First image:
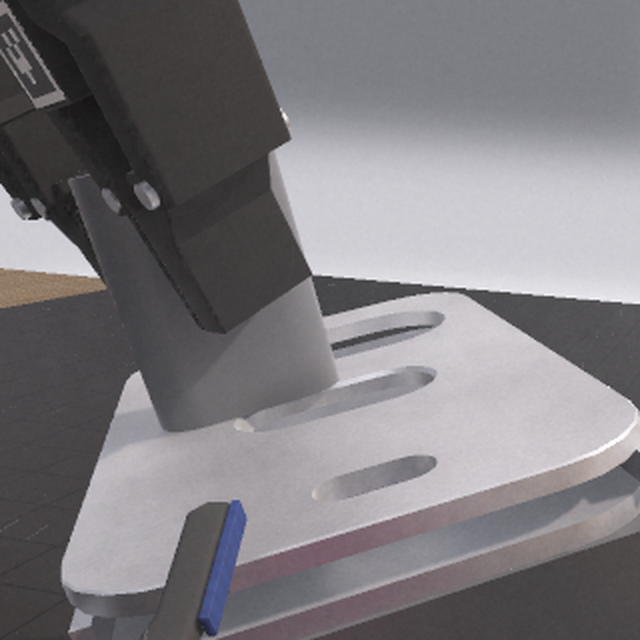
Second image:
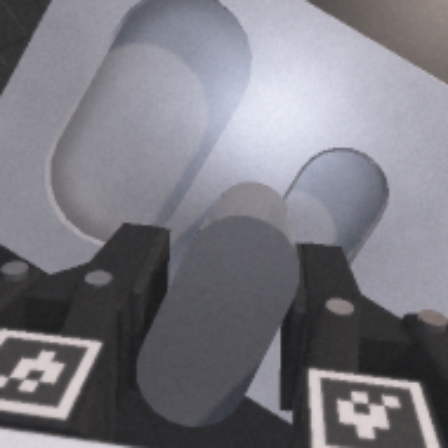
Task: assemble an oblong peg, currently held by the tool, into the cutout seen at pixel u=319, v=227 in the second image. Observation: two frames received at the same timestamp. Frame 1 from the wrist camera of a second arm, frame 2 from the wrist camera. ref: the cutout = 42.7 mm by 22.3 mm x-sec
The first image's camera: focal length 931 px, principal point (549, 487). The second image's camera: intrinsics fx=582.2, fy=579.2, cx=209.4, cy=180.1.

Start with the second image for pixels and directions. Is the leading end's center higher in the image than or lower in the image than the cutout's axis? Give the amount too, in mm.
7 mm lower

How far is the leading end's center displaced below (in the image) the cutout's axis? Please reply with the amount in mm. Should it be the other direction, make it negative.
7

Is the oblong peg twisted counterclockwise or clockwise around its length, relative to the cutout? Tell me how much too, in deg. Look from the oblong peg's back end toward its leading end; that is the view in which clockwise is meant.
6 degrees counterclockwise

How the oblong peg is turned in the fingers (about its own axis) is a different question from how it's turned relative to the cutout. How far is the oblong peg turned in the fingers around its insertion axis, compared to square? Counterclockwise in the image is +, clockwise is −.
-20°

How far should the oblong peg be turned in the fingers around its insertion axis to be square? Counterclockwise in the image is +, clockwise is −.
20°
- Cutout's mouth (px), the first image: (337, 397)
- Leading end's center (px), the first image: (252, 400)
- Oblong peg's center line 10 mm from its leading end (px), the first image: (238, 358)
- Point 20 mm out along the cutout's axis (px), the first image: (311, 307)
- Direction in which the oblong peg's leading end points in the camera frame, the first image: [0.18, 0.90, 0.40]
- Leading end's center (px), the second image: (234, 253)
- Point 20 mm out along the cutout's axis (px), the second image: (326, 243)
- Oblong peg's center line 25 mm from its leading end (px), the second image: (227, 279)
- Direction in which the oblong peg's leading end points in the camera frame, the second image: [0.10, -0.11, 0.99]
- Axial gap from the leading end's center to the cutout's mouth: 0 mm
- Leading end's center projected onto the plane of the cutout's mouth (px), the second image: (234, 253)
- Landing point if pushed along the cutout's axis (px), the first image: (252, 401)
